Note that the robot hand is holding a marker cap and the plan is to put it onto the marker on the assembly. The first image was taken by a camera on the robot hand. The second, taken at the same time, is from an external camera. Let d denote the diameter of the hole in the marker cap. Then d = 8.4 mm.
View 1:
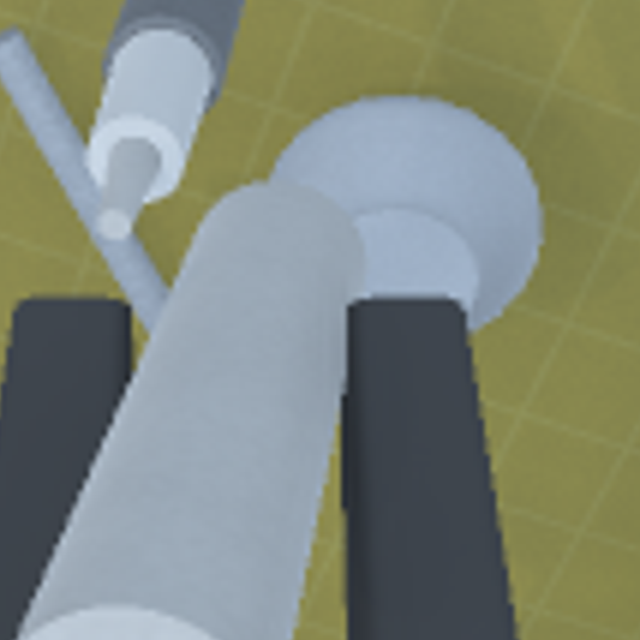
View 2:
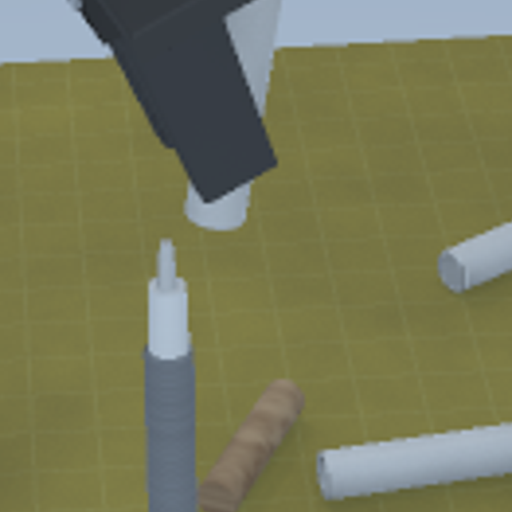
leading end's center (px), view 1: (279, 262)
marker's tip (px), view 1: (114, 225)
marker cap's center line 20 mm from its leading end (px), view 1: (237, 394)
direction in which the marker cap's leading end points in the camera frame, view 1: [0.13, -0.28, 0.95]
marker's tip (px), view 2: (166, 242)
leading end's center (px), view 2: (214, 216)
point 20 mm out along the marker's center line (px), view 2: (164, 149)
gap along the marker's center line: 11 mm
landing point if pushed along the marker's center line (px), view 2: (215, 269)
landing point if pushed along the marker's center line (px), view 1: (294, 175)

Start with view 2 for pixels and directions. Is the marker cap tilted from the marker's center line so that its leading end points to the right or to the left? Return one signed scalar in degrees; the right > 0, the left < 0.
-9

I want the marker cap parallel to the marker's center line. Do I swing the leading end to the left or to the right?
right

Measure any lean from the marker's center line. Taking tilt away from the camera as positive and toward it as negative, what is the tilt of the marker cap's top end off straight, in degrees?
+5°

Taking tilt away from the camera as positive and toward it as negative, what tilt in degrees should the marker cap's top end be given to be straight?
-5°

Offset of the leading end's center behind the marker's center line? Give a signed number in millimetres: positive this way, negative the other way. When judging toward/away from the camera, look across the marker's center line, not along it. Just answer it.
-10

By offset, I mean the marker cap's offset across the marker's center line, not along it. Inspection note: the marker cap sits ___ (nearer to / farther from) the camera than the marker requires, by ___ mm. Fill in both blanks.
Nearer to, 10 mm
